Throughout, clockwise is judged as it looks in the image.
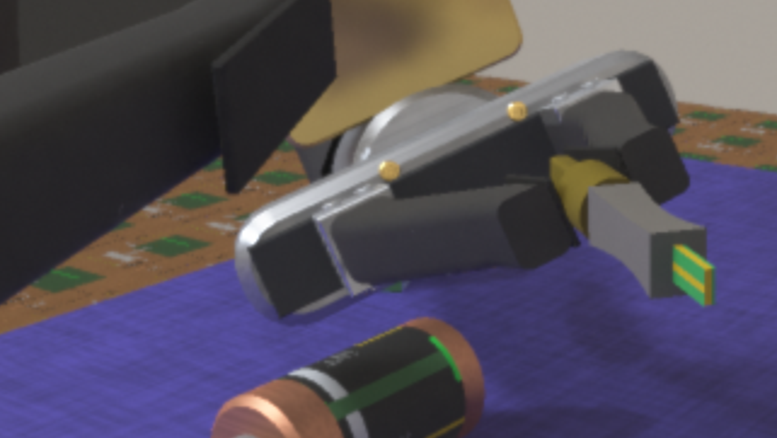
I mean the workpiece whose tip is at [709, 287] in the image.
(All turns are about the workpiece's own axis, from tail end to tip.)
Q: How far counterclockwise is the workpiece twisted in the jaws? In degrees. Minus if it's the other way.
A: -21

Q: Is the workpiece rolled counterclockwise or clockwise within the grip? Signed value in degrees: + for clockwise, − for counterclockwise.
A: 21
